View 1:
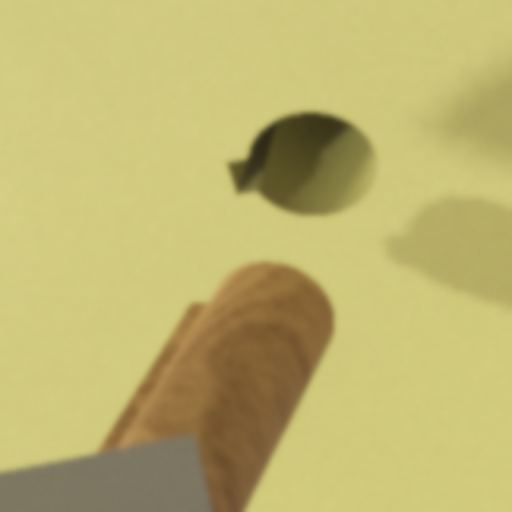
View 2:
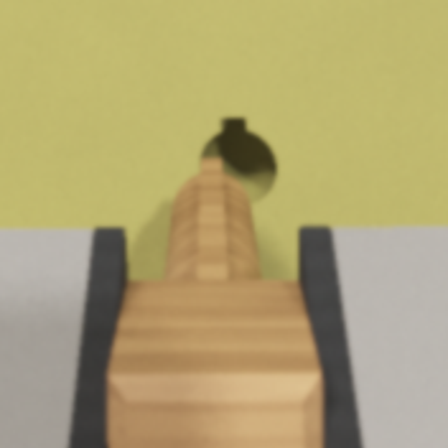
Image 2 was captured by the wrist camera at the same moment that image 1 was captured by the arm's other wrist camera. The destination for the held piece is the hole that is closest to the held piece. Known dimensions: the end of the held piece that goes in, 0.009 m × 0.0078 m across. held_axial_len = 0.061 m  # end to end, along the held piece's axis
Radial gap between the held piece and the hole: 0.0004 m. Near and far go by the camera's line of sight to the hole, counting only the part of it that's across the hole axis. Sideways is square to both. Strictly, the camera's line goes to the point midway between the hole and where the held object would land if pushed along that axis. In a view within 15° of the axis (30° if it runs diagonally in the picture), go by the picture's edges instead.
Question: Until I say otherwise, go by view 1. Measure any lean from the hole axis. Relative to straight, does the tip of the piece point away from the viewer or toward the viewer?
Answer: away
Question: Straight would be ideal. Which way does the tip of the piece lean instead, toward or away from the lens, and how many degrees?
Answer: Away from the lens, 8.7°
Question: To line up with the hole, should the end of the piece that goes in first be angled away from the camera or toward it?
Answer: toward
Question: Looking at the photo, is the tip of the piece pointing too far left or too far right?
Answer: It's pointing too far right.
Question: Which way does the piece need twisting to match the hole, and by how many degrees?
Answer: Counterclockwise, 5.1°
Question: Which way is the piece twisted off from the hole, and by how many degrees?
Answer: Clockwise, 5.1°
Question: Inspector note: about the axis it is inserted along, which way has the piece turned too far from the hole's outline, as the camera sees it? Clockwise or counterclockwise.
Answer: clockwise
